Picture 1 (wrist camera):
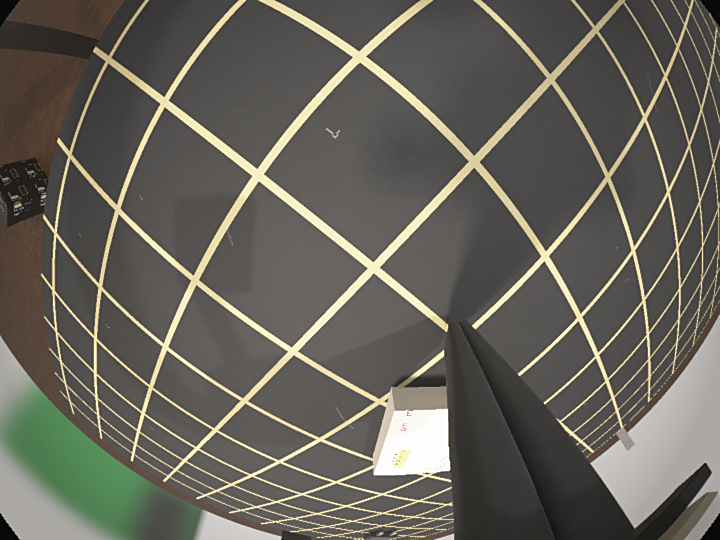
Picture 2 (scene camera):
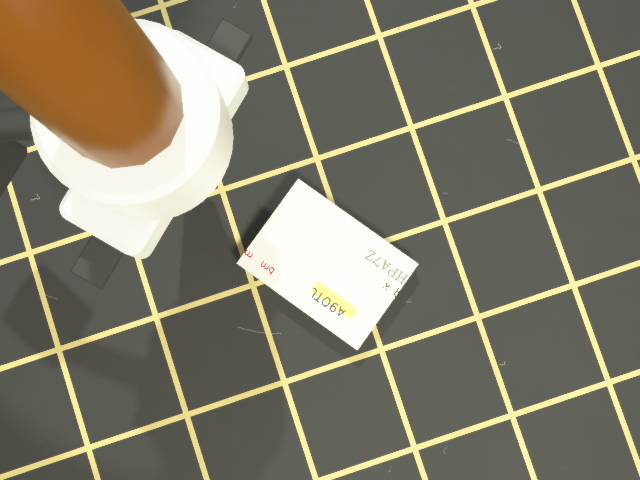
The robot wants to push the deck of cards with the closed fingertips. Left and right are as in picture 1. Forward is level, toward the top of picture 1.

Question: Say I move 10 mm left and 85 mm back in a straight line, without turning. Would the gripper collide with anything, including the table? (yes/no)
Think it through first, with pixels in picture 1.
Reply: Path of the gripper's tip: (455, 334) to (410, 439)
Height above the table: 9 mm to 9 mm
After 37 mm, a finger hits the deck of cards at (426, 410).
Answer: yes
